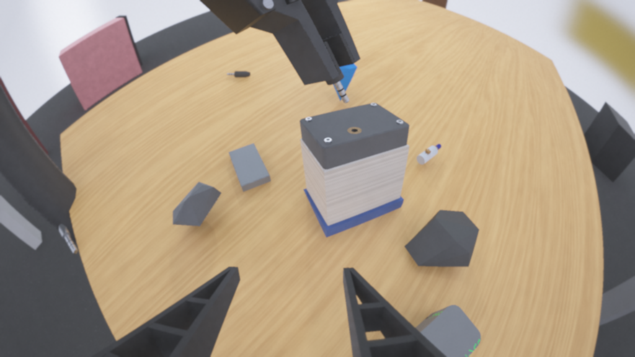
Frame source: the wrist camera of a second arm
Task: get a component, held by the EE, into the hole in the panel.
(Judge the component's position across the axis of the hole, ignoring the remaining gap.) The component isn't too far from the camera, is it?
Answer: No, it isn't.
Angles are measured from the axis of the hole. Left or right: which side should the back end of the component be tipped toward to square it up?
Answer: Right
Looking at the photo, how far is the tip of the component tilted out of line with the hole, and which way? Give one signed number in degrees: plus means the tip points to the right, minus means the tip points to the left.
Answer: 24°
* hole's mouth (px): (354, 130)
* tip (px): (346, 101)
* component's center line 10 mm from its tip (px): (338, 86)
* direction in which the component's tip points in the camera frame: [0.47, 0.68, 0.56]
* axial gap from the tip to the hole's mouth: 22 mm
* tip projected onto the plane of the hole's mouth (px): (347, 135)
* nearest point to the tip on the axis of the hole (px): (354, 97)
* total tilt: 24°
